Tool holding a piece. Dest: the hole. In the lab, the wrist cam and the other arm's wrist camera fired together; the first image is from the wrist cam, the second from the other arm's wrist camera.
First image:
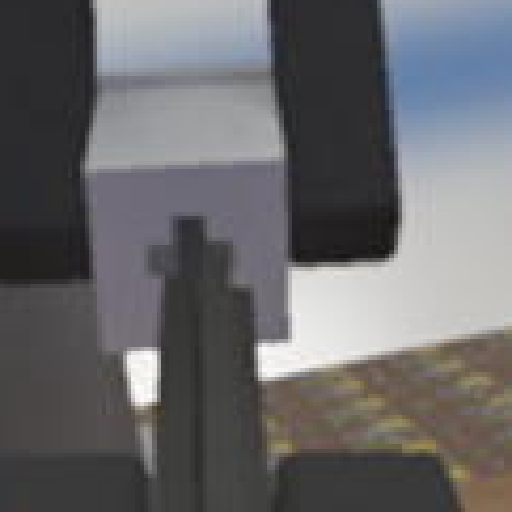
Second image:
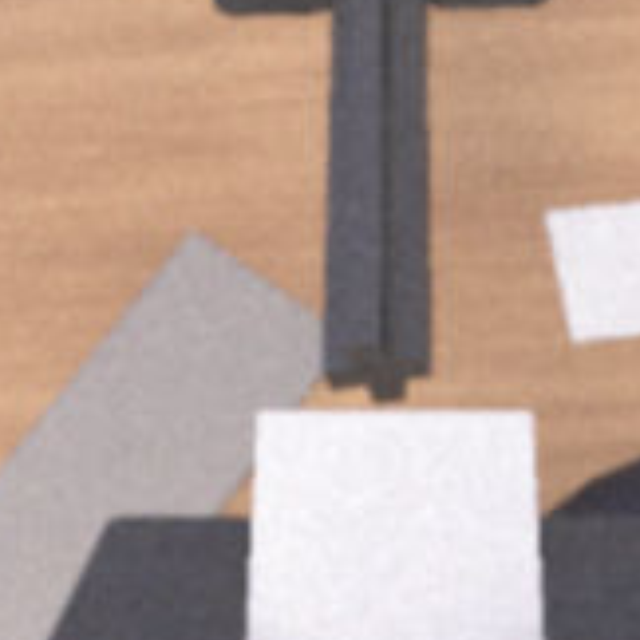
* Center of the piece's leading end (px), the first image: [206, 294]
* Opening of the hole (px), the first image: [190, 259]
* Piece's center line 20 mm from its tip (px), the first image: [207, 372]
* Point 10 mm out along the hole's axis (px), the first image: [190, 292]
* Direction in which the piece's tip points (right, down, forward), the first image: [0.00, -0.45, 0.89]
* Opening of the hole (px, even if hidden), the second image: [395, 481]
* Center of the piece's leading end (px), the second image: [377, 374]
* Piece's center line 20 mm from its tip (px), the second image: [378, 199]
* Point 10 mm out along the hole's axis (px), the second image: [395, 383]
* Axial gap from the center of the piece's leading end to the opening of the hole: 11 mm
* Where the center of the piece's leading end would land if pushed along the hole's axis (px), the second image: [376, 481]
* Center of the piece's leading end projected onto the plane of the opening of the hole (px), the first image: [205, 258]
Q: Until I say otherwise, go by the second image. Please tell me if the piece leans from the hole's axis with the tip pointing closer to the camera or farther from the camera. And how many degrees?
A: 0.0°
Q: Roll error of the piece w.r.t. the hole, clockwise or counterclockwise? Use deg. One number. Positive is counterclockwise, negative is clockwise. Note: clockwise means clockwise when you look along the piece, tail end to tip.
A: -15.1
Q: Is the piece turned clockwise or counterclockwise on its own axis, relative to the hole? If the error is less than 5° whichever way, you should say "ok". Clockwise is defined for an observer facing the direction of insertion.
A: Clockwise
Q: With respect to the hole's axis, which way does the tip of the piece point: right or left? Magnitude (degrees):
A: 0.0°
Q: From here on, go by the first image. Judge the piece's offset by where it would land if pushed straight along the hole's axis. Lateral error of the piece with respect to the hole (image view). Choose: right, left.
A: Right
